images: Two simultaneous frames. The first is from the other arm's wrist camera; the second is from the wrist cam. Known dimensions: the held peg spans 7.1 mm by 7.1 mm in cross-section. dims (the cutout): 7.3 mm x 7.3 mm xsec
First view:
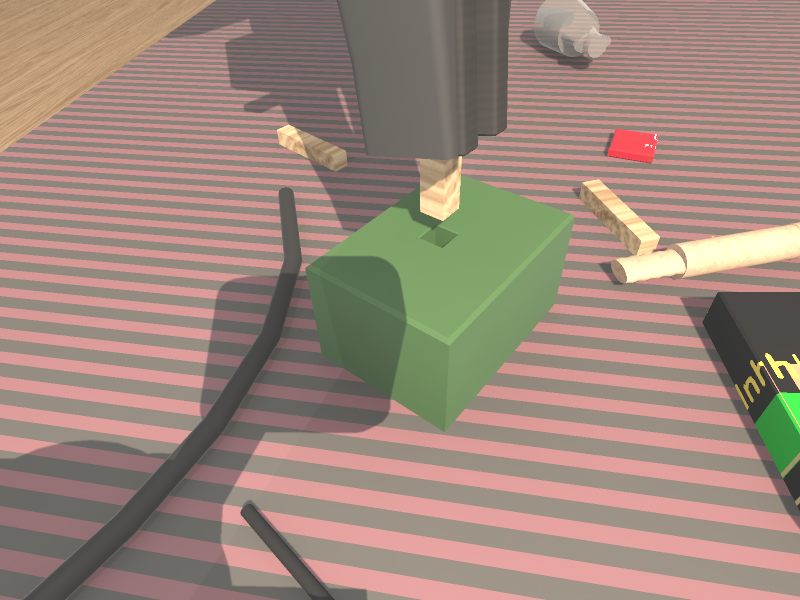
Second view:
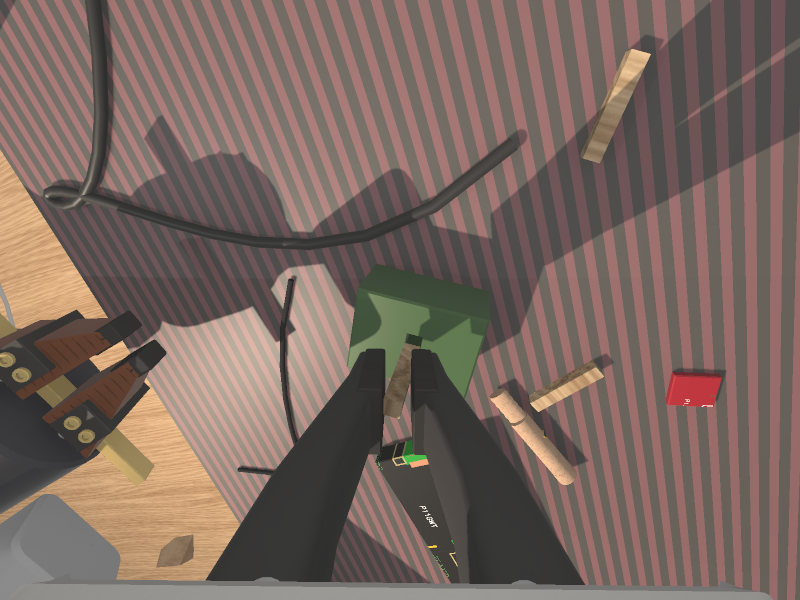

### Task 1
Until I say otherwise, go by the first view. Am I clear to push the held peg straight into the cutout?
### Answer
Yes. It's lined up and straight, so push it straight in.
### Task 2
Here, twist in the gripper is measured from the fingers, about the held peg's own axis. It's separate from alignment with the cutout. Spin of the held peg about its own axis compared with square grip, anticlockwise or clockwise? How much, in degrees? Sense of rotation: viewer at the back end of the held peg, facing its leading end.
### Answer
clockwise, 9 degrees
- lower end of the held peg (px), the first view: (439, 209)
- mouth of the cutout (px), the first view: (438, 235)
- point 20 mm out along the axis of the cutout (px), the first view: (440, 167)
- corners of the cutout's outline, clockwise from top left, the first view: (419, 237), (435, 224), (458, 233), (442, 247)
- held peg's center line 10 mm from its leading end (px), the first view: (440, 174)
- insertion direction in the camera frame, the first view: [0.03, 0.72, 0.70]
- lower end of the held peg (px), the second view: (410, 351)
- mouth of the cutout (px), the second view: (413, 342)
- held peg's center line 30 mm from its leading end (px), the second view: (397, 392)
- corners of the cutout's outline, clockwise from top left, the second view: (407, 333), (422, 337), (419, 350), (404, 346)
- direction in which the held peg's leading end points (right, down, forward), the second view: [0.20, -0.41, 0.89]
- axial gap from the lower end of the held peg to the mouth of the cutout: 7.9 mm
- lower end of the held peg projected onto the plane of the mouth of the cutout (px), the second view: (413, 342)
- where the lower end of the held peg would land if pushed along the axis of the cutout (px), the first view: (439, 235)
